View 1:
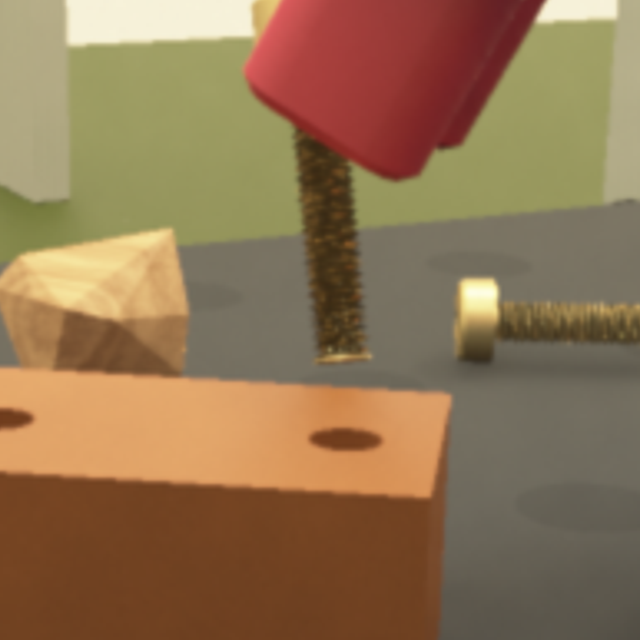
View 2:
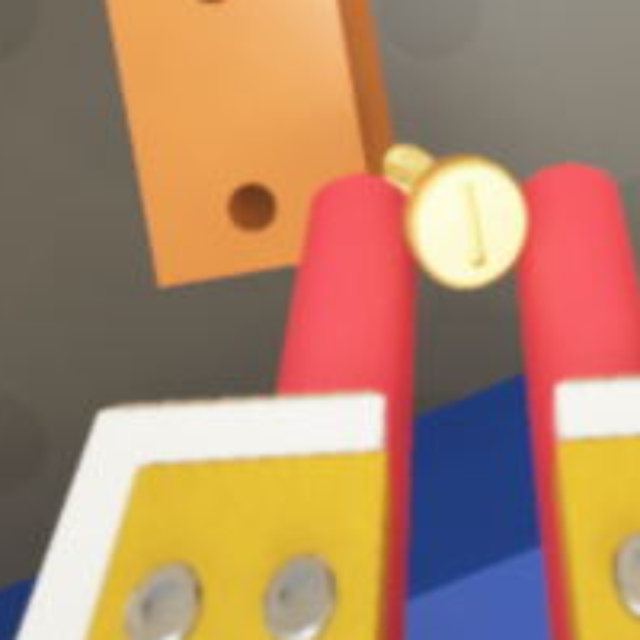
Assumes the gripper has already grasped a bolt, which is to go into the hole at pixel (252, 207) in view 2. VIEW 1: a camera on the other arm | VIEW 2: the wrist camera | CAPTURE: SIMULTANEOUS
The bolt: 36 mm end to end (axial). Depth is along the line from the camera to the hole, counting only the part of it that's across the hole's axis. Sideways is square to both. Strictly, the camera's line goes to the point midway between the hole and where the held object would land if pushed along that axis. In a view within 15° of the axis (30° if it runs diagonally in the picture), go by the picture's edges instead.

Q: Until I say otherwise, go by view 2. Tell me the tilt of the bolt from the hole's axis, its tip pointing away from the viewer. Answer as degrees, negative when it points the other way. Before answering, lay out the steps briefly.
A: Tip at (404, 166)
30 mm back along its center line: (456, 211)
If it were straight, that would be at (371, 279)
The difference has a component of 90.9 px toward the viewer
At about 9.9 px/mm, that's 90.9 / 9.9 = 9.2 mm
Its tail end leans asin(9.2 / 30) = 18° that way, so its tip points away from the viewer
Answer: 18
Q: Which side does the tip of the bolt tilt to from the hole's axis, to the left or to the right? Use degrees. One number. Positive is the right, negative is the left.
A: -9
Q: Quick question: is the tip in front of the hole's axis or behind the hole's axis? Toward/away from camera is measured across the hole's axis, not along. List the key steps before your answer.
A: View 2: tip at (404, 166), hole at (252, 207)
View 1: tip at (342, 362), hole at (345, 439)
Let g be the gap along the axis, d the offset away from view 2's camera, and s the offset to the right in view 2
s ≈ 16.1 mm
In view 2 it looks -14.7 mm out along the axis: 0.47 g + 0.88 d - 0.13 s = -14.7
In view 1 it looks 7.7 mm out along the axis: 0.95 g - 0.2 d + 0.23 s = 7.7
Solving: g = 1.1 mm, d = -14.9 mm
Answer: in front
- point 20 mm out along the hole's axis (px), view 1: (352, 223)
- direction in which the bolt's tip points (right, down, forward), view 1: [0.09, 0.99, 0.07]
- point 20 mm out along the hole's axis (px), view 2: (199, 283)
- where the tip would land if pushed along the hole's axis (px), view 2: (404, 163)
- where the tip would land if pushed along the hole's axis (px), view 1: (342, 372)
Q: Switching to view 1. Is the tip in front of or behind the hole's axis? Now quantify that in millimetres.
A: 22.1 mm behind
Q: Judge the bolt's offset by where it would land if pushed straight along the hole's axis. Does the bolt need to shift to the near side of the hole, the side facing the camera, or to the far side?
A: near
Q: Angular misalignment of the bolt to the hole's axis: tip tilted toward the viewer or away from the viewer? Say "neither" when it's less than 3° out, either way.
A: toward
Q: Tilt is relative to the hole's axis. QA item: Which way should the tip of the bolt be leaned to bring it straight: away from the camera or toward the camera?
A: The tip should be leaned 19° away from the camera.
